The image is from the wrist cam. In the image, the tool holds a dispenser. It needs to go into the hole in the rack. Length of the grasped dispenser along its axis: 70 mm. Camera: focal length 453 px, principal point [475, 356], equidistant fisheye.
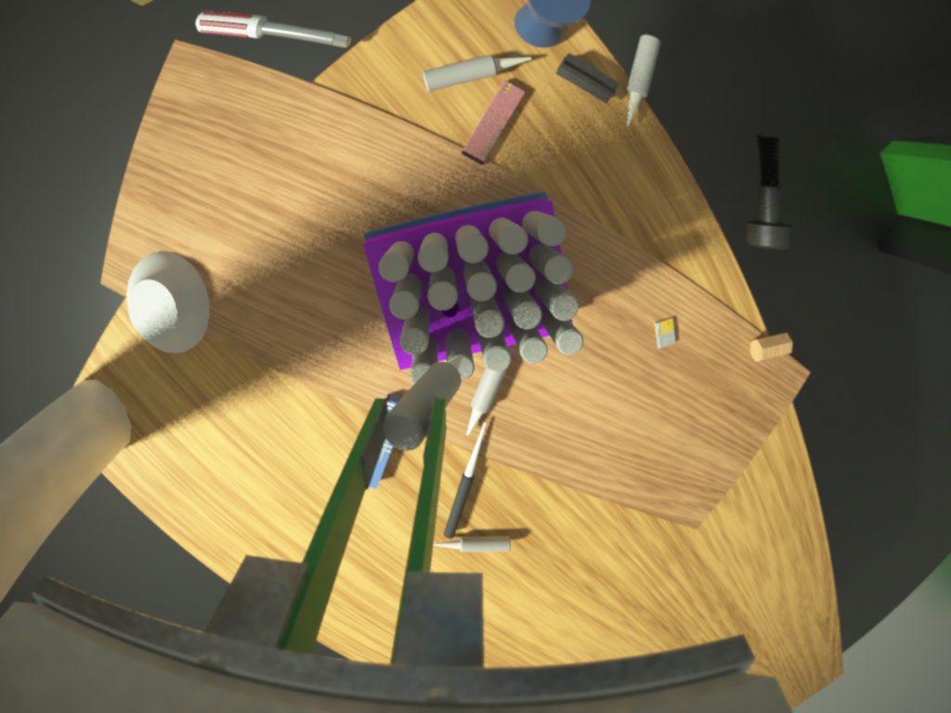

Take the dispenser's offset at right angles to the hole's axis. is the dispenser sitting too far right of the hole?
yes
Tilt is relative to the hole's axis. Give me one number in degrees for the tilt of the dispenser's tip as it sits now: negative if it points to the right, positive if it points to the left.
-18°
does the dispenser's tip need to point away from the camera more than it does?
no
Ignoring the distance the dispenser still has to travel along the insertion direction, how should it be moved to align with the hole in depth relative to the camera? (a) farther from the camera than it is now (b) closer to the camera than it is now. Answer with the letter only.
b
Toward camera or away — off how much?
2 mm away from the camera.
